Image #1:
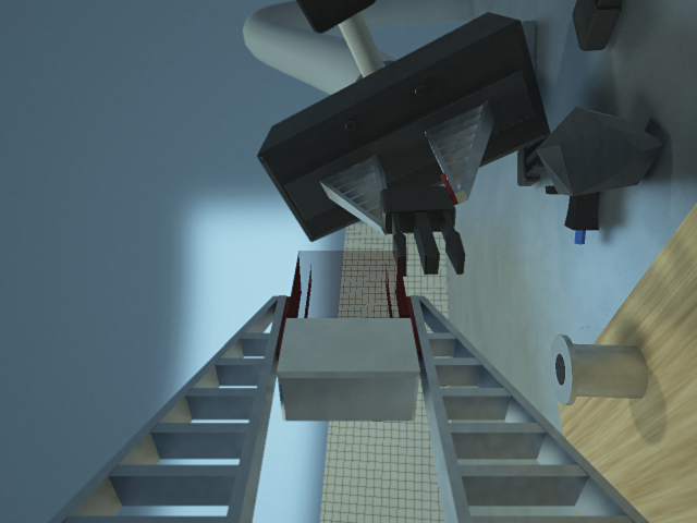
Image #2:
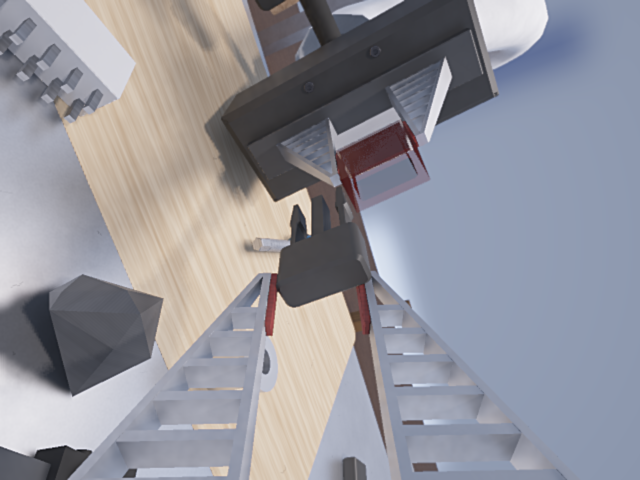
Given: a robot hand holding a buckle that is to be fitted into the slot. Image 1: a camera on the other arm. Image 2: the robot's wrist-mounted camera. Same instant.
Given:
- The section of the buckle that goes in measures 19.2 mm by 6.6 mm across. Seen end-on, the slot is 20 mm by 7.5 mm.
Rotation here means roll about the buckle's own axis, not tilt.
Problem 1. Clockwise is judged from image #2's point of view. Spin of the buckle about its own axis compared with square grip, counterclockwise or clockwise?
counterclockwise
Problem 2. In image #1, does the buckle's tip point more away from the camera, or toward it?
toward
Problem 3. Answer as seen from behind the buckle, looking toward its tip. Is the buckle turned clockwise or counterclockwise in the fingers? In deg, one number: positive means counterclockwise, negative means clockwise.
24
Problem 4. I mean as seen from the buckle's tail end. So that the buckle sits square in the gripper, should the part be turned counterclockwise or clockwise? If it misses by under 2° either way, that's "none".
clockwise
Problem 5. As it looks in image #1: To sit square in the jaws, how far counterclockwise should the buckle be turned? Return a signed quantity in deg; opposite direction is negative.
24
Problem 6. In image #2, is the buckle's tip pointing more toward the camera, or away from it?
away
